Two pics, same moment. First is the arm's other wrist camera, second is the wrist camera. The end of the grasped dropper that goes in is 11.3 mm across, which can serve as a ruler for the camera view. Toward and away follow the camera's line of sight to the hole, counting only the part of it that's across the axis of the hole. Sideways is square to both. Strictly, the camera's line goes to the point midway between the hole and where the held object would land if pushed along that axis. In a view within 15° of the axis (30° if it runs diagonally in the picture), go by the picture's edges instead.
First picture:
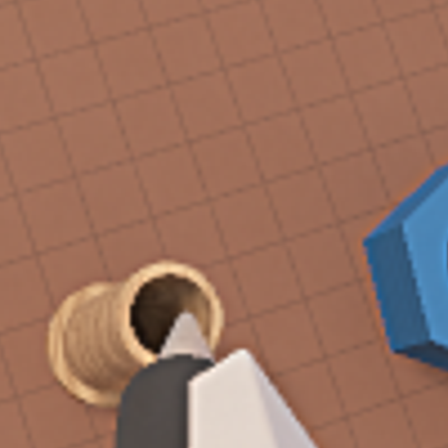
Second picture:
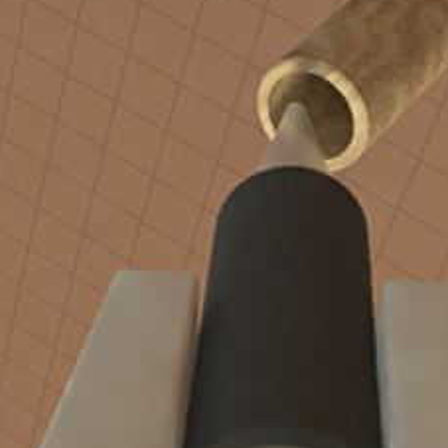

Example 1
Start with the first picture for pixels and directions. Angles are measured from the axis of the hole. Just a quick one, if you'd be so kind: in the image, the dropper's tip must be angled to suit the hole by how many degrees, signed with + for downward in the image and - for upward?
+15°
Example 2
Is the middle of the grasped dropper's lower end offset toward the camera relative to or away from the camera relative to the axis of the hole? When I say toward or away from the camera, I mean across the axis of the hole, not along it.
away
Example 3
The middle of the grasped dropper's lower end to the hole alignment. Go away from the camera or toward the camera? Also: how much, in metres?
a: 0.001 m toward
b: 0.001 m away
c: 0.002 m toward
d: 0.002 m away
a
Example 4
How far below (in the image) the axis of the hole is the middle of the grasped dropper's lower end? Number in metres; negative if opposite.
0.001
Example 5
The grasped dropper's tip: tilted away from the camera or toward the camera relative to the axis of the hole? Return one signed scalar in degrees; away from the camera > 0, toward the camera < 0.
25
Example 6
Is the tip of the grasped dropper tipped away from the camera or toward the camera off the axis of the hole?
away
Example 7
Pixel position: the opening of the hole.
(171, 316)
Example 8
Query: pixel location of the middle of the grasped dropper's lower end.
(186, 320)
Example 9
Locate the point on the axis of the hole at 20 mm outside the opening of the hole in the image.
(214, 298)
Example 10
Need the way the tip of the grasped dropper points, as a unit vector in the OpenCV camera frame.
[0.04, -0.19, 0.98]
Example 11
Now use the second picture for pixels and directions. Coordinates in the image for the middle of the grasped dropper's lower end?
(296, 111)
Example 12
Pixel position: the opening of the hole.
(310, 116)
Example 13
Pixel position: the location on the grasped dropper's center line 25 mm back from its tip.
(293, 191)
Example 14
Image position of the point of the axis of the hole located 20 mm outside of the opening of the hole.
(226, 195)
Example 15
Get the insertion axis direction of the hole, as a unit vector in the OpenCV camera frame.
[0.51, -0.49, 0.70]
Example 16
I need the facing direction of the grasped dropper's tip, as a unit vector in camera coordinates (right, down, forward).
[0.07, -0.41, 0.91]
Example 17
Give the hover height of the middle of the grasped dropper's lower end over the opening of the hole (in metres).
0.002 m
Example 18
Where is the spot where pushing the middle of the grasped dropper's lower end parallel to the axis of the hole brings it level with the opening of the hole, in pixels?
(304, 103)
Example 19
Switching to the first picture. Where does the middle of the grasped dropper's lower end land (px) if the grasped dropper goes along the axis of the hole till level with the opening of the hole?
(182, 322)
